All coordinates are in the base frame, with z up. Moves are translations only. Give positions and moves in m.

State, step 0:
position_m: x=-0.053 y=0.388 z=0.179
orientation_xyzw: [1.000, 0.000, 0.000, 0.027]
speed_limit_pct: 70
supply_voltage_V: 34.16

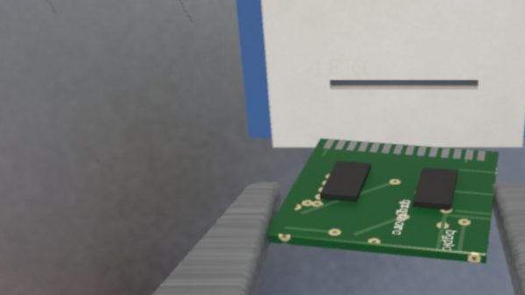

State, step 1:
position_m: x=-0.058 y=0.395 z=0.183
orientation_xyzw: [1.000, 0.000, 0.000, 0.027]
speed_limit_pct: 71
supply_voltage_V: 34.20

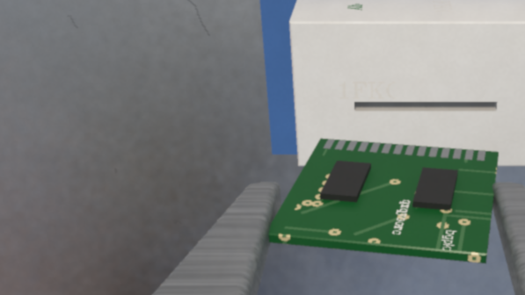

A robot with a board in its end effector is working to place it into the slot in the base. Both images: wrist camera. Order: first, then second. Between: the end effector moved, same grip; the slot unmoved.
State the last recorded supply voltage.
34.20 V
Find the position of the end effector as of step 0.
x=-0.053 y=0.388 z=0.179
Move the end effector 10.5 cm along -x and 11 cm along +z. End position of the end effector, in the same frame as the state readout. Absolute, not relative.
x=-0.163 y=0.395 z=0.293
